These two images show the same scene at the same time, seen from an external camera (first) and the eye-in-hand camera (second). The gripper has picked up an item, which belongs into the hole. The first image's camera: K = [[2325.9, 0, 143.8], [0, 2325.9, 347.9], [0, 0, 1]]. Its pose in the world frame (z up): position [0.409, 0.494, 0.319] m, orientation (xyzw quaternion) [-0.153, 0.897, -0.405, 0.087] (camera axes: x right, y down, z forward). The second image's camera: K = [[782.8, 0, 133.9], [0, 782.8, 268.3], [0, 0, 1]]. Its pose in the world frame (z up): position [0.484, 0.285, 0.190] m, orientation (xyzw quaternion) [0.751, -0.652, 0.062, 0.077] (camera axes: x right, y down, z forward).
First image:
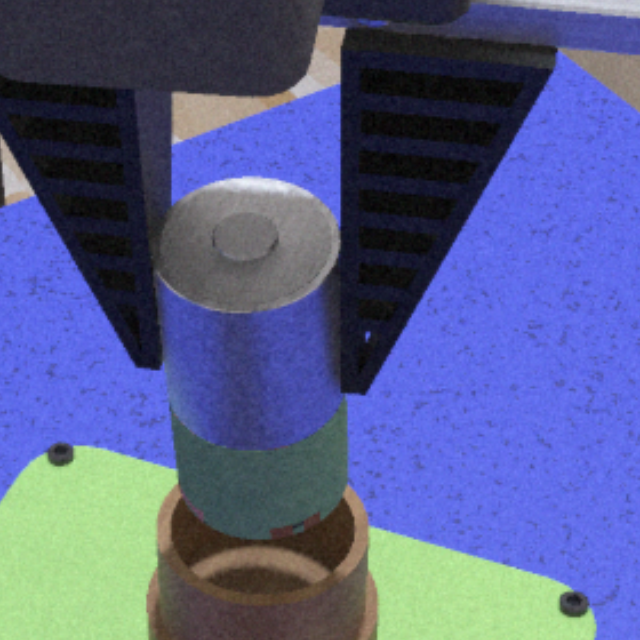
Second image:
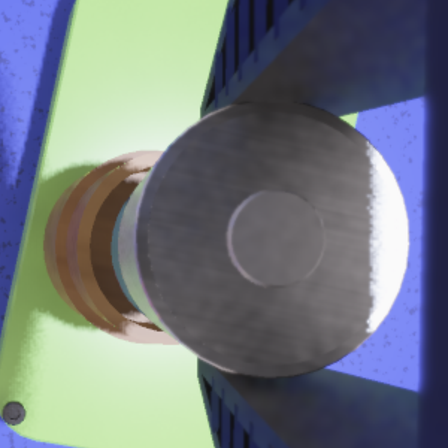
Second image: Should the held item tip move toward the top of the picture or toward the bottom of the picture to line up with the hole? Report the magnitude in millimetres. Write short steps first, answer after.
Tip at [194, 249], hole at [173, 248]
Gap along the axis ≈ 11.0 mm
Pushed straight in, it lands at [176, 248]
Its miss has a component of 0.2 px toward the bottom of the picture
Scale that way ≈ 5.9 px/mm
Offset = 0.2 / 5.9 = 0.0 mm
=> 0.0 mm

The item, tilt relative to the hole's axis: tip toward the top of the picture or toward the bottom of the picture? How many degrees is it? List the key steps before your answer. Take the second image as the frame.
Tip at [194, 249]
50 mm back along its center line: [274, 238]
If it were straight, that would be at [338, 254]
The difference has a component of 15.2 px toward the top of the picture
At about 10.78 px/mm, that's 15.2 / 10.78 = 1.4 mm
Its tail end leans asin(1.4 / 50) = 2° that way, so its tip points toward the bottom of the picture
=> down, 2°

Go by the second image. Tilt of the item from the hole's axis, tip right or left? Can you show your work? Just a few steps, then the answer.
Tip at [194, 249]
50 mm back along its center line: [274, 238]
If it were straight, that would be at [338, 254]
The difference has a component of 62.5 px left
At about 10.11 px/mm, that's 62.5 / 10.11 = 6.2 mm
Its tail end leans asin(6.2 / 50) = 7° that way, so its tip points right
=> right
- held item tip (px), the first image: [263, 473]
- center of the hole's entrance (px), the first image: [262, 526]
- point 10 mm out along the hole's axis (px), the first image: [262, 480]
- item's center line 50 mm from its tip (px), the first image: [245, 241]
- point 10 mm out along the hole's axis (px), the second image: [189, 248]
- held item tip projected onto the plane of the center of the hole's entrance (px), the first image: [263, 524]

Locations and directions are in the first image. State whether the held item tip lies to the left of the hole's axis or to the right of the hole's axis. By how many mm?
right, 0.1 mm
